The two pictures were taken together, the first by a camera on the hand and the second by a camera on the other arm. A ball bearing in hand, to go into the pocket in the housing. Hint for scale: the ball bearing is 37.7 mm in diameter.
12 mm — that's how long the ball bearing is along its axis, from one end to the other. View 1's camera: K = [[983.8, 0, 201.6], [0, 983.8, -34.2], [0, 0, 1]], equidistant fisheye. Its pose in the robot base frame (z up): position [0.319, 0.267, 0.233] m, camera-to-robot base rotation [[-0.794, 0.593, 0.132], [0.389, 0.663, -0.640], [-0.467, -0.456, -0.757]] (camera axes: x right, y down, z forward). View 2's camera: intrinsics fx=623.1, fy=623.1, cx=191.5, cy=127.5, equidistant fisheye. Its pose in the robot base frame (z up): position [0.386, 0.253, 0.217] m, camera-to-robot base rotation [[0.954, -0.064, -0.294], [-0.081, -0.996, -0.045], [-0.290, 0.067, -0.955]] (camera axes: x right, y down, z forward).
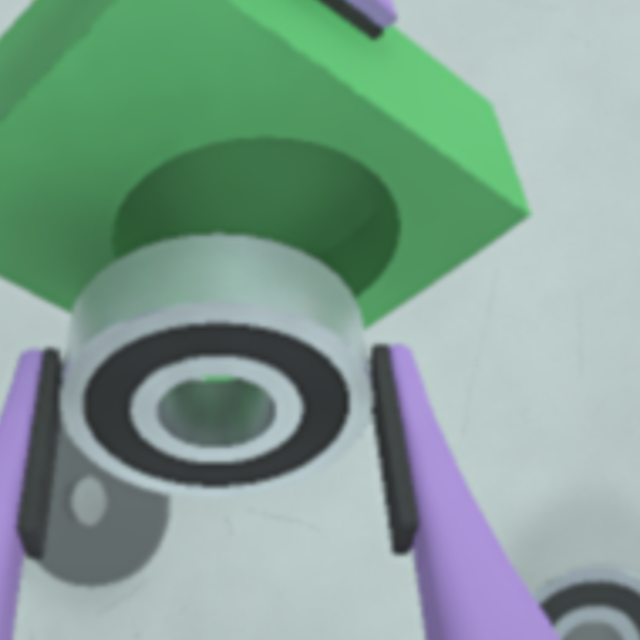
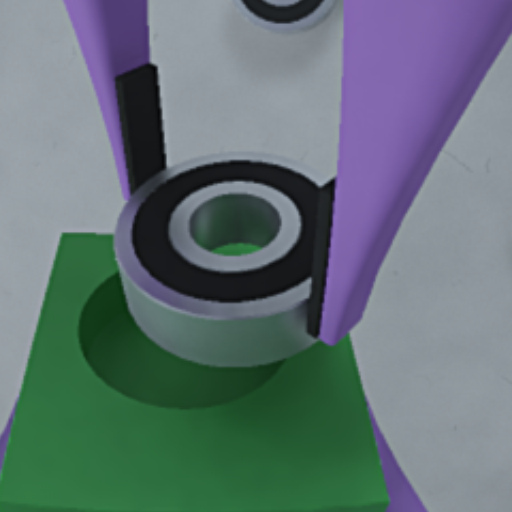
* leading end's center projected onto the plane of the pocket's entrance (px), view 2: [234, 321]
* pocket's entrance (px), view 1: [256, 243]
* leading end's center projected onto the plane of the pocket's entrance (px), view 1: [214, 276]
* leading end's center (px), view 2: [237, 273]
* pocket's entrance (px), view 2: [185, 322]
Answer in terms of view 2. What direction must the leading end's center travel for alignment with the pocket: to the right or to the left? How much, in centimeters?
0.9 cm left
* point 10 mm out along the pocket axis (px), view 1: [260, 302]
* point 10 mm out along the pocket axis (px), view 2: [185, 281]
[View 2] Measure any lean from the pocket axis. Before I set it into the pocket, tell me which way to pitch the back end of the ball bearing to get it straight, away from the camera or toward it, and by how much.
Away from the camera by 5°
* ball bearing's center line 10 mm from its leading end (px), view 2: [235, 230]
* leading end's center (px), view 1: [215, 344]
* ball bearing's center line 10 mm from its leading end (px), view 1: [216, 403]
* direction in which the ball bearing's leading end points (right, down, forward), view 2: [0.09, 0.83, 0.55]
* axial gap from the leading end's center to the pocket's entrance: 1.2 cm
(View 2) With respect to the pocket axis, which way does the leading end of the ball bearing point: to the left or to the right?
right
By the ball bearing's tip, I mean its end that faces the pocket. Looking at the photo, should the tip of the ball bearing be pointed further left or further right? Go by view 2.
It should be pointed further left.
